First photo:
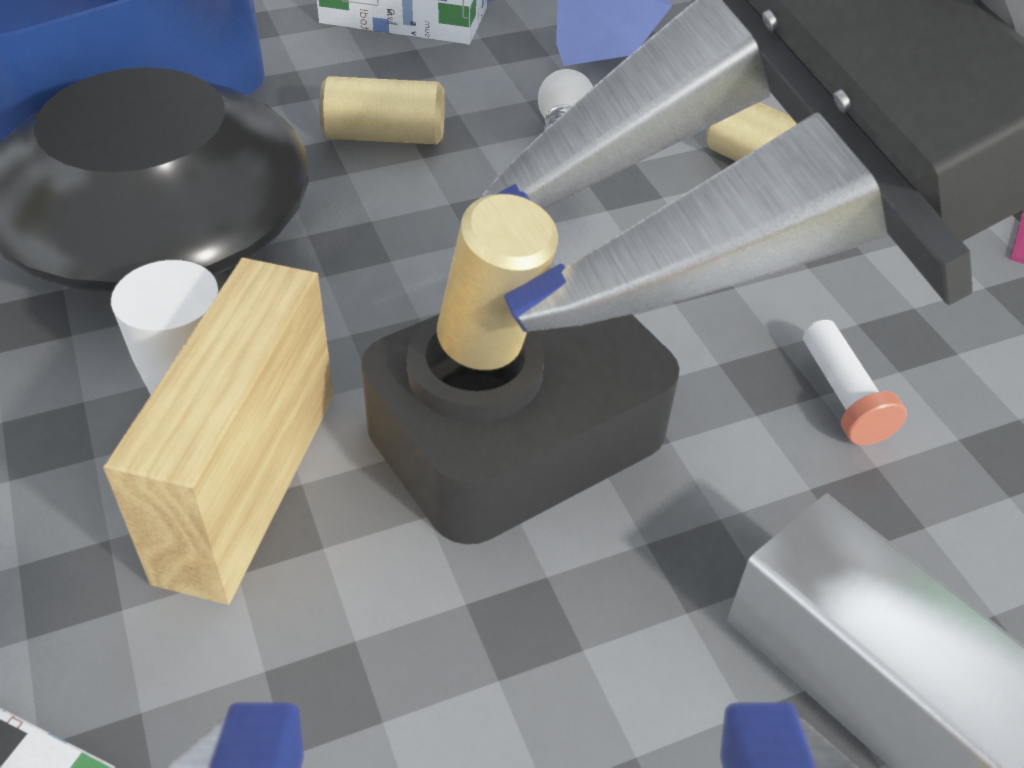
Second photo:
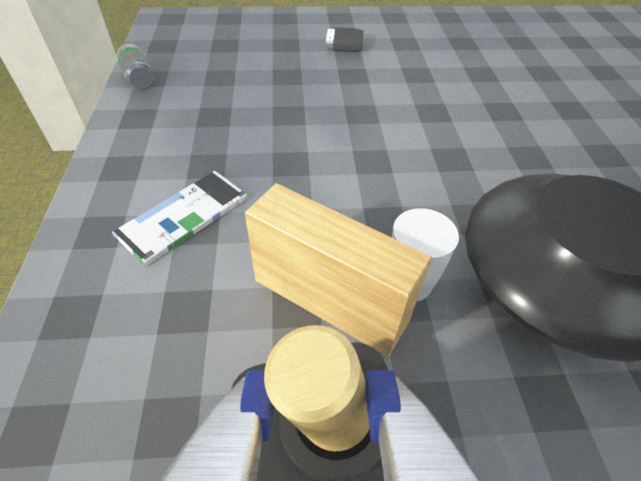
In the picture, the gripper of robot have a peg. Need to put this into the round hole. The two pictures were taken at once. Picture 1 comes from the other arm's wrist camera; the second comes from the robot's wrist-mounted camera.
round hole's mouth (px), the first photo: x=475, y=354
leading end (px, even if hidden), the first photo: x=478, y=337
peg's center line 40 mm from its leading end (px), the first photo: x=507, y=240
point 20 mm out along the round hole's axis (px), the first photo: x=476, y=299
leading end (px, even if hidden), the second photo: x=337, y=412
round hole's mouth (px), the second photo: x=335, y=415
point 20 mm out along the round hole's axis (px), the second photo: x=338, y=392
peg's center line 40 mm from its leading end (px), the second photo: x=313, y=375
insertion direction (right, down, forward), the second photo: [-0.02, 0.64, 0.77]
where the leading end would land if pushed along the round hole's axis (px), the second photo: x=336, y=418
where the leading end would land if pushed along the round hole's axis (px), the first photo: x=478, y=352
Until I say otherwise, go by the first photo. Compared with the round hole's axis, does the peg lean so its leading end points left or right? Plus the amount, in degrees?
left, 9 degrees
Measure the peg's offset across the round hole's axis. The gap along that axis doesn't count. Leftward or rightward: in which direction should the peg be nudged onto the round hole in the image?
Leftward
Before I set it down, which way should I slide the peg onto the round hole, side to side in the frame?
Left
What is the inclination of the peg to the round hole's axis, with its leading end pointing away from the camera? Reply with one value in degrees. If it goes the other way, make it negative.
9
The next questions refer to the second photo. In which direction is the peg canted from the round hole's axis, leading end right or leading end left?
right
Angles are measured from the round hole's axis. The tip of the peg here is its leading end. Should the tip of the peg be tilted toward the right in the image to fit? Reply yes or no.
no
